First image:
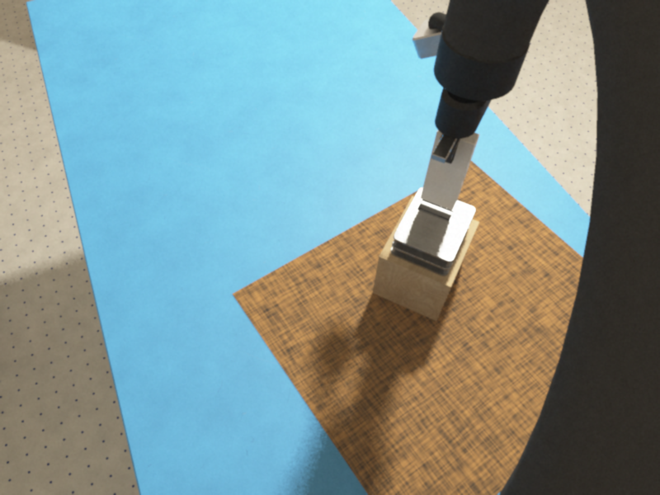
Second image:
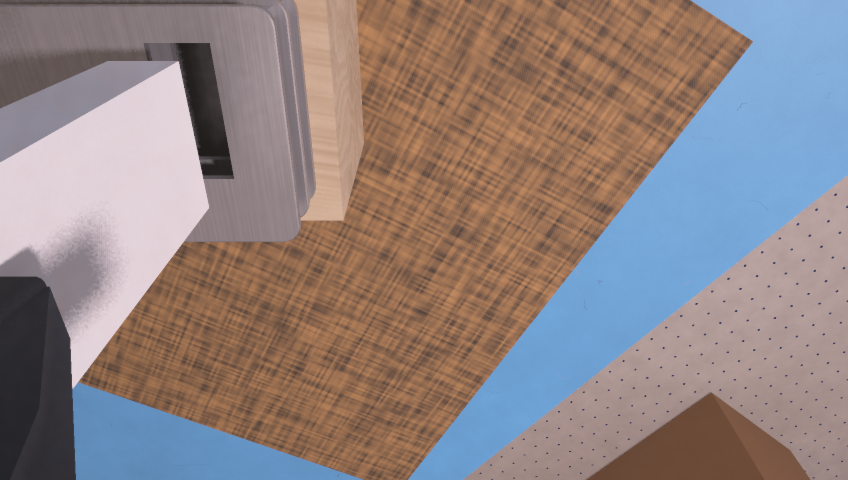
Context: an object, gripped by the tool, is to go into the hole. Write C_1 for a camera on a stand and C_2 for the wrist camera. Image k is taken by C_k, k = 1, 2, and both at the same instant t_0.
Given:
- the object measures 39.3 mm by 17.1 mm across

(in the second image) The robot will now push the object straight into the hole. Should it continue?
Yes. It's lined up and straight, so slide it straight in.
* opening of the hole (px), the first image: [435, 210]
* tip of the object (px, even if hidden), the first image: [438, 200]
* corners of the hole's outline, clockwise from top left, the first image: [422, 199], [454, 211], [448, 222], [416, 209]
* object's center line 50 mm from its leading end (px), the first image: [447, 170]
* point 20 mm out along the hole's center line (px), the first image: [438, 199]
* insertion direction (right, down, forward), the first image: [-0.01, 0.56, 0.83]
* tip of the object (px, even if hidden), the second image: [163, 137]
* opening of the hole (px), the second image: [191, 115]
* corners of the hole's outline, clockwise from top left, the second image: [143, 42], [209, 42], [234, 179], [175, 179]
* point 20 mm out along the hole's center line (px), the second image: [164, 138]
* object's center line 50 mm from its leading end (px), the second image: [53, 229]
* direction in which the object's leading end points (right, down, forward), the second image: [0.00, -0.49, 0.87]
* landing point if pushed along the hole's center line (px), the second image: [190, 115]
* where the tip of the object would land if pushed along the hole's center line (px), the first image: [435, 210]
